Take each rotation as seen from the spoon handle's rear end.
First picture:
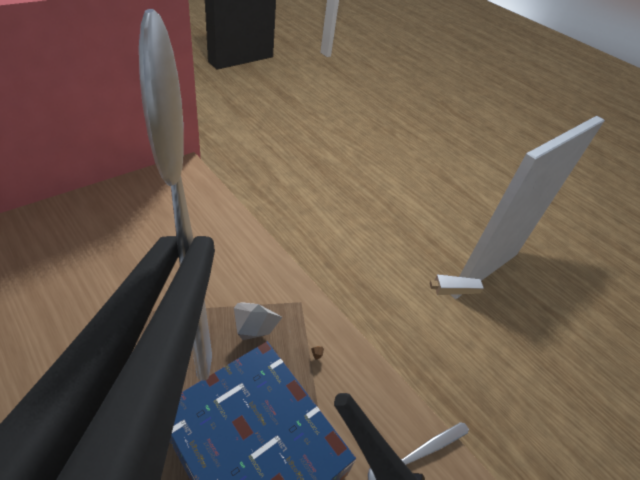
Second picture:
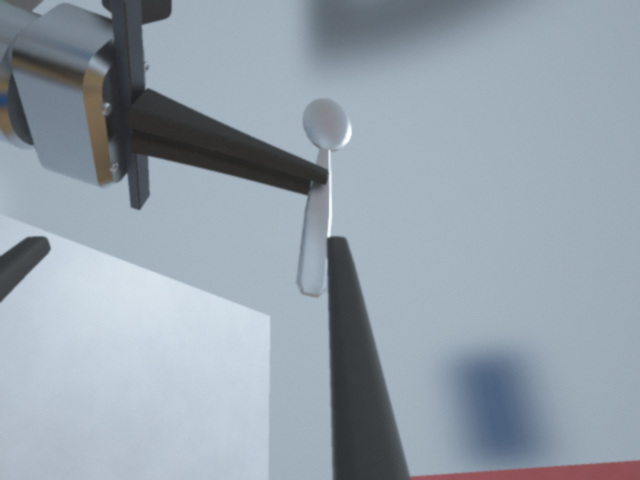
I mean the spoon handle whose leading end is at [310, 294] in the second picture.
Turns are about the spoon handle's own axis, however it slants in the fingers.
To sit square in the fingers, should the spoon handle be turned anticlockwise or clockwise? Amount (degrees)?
4° clockwise
